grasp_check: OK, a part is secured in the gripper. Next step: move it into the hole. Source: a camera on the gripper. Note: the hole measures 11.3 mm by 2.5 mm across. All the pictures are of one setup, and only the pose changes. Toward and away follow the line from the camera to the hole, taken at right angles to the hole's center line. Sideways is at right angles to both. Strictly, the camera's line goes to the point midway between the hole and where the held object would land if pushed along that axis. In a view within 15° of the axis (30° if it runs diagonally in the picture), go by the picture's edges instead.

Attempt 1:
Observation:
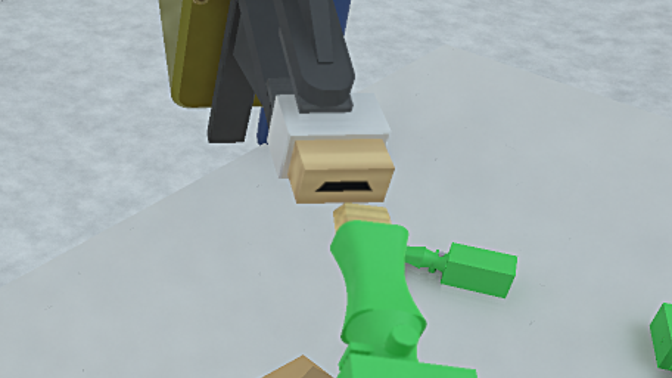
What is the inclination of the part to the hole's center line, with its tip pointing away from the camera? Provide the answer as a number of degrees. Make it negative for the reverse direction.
0
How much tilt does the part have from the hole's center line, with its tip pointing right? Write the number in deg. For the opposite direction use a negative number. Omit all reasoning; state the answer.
8

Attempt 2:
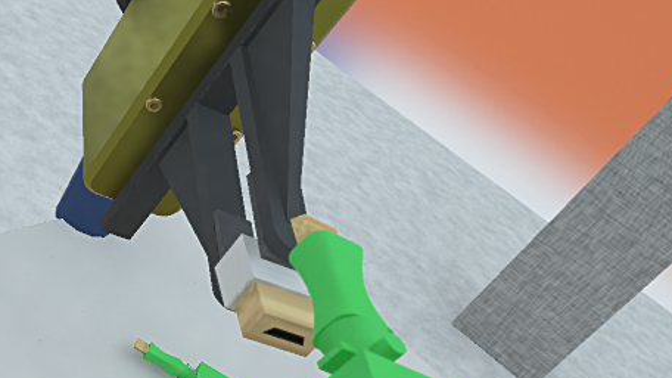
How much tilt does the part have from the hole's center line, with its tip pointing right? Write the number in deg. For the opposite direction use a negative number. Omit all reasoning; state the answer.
2

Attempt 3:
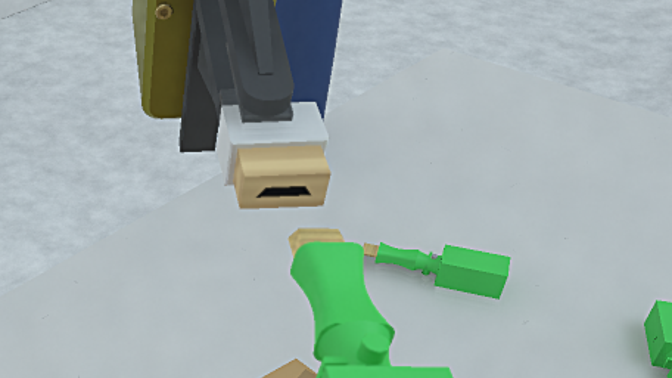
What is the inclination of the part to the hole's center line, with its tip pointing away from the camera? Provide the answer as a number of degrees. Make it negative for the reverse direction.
1

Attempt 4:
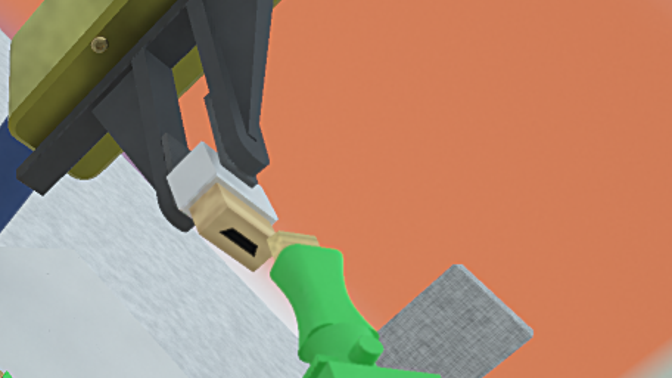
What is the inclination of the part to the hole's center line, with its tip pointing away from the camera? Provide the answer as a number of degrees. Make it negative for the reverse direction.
-2
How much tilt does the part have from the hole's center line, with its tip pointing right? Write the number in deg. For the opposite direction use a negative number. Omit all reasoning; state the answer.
4

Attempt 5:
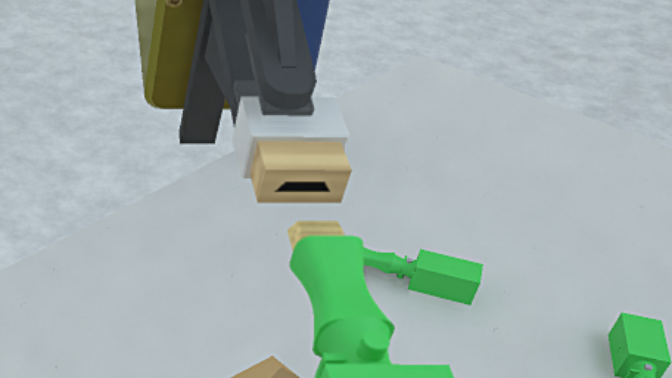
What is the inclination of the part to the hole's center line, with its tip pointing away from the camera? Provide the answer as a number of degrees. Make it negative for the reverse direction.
0
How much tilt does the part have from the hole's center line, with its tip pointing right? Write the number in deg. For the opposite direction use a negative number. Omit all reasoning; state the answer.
0

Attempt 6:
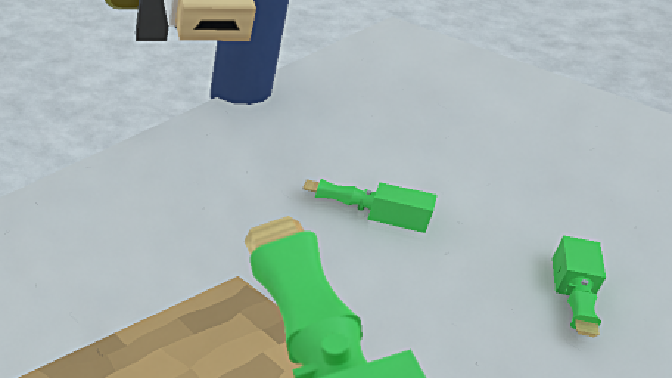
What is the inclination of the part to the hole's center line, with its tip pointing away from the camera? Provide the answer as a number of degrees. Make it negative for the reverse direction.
-3
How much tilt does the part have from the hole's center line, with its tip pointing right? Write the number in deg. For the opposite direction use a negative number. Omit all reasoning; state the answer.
-7
